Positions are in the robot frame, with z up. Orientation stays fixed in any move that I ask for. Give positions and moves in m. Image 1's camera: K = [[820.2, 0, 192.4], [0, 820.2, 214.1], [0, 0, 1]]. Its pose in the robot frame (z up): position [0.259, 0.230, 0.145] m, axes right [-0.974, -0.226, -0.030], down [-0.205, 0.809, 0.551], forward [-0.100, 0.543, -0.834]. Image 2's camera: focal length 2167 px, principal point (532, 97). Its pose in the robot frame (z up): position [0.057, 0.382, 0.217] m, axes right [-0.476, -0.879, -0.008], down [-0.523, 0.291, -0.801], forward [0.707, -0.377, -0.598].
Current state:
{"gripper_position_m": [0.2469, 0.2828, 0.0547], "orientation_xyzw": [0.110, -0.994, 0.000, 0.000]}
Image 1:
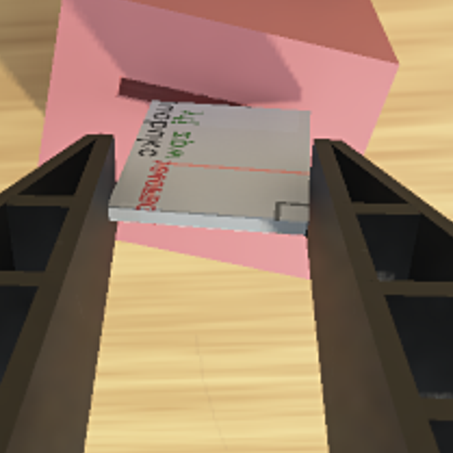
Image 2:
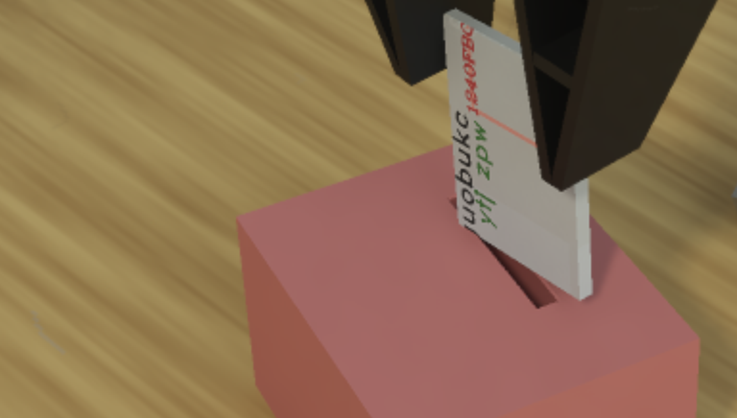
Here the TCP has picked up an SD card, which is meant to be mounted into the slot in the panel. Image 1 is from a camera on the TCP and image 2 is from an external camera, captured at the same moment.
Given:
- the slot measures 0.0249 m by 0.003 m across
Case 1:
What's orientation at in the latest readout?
[0.110, -0.994, 0.000, 0.000]
